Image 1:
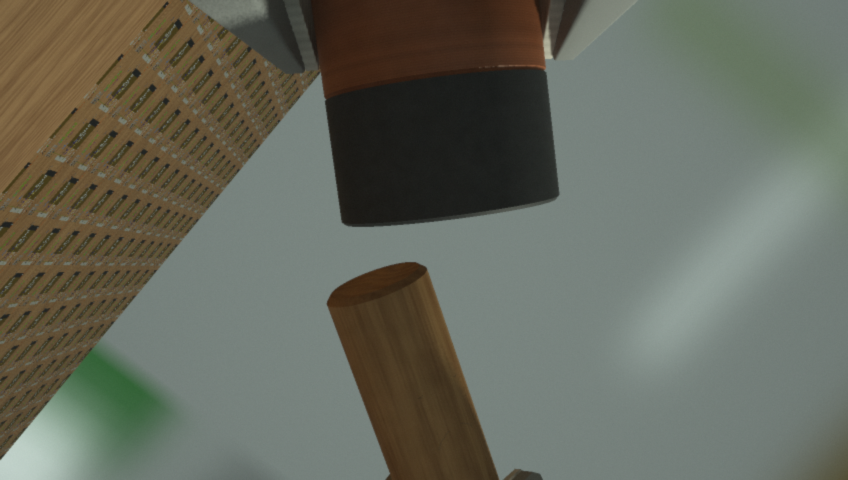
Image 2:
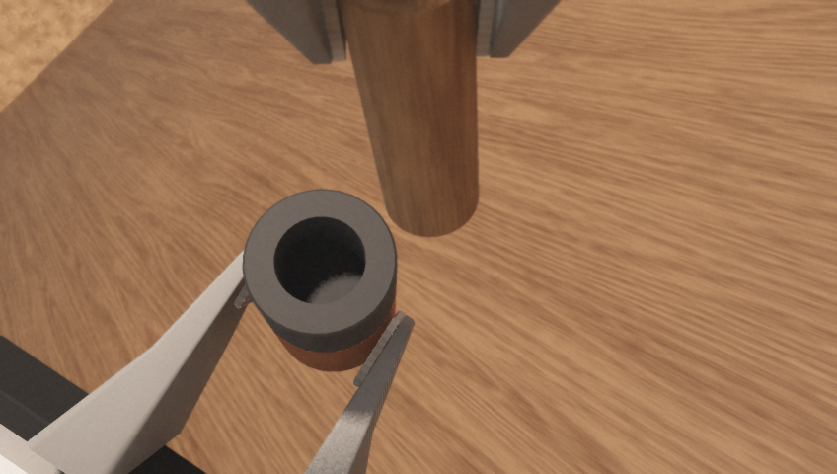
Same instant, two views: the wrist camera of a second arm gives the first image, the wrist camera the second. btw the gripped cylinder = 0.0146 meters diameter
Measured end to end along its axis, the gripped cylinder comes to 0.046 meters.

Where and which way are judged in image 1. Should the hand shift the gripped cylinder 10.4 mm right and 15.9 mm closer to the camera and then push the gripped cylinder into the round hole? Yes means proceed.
No. Swing the gripped cylinder's back end 11 degrees left and 5 degrees closer to the camera, pivoting on its tip. Then make that move, and guide it straight in.
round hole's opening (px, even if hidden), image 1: [450, 210]
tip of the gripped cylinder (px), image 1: [374, 279]
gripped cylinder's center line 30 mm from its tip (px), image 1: [443, 470]
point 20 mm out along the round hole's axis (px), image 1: [470, 378]
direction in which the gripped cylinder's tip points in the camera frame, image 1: [-0.32, -0.93, -0.19]
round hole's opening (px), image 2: [320, 259]
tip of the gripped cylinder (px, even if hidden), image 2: [431, 198]
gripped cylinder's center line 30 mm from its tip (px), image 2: [415, 64]
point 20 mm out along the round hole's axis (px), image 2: [307, 215]
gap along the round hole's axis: 9.2 mm
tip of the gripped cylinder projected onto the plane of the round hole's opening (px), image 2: [428, 219]
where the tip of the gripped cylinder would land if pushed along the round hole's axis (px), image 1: [365, 212]

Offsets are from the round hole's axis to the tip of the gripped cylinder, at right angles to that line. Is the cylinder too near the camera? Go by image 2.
No

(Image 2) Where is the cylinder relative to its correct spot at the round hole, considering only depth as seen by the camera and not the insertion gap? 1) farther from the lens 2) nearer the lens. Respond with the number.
1

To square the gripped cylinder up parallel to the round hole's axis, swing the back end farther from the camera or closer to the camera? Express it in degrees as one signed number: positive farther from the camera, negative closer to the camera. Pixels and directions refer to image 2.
-11

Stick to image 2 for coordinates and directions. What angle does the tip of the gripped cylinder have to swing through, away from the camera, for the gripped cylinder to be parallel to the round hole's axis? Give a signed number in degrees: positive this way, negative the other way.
11
